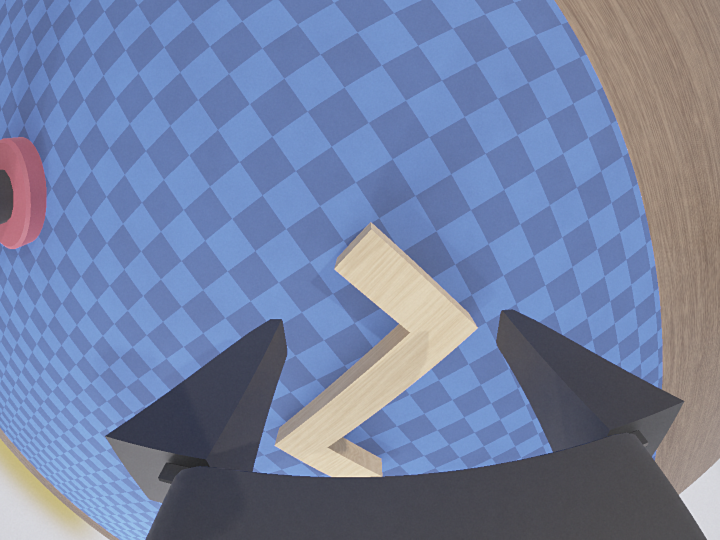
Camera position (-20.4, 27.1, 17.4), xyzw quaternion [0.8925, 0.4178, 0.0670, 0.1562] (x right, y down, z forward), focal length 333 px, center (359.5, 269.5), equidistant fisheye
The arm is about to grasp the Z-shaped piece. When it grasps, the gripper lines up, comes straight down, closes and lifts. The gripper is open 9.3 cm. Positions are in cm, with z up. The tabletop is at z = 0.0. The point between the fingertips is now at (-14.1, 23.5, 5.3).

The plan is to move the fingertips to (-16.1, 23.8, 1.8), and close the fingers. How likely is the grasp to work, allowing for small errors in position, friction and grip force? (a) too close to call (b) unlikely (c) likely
a
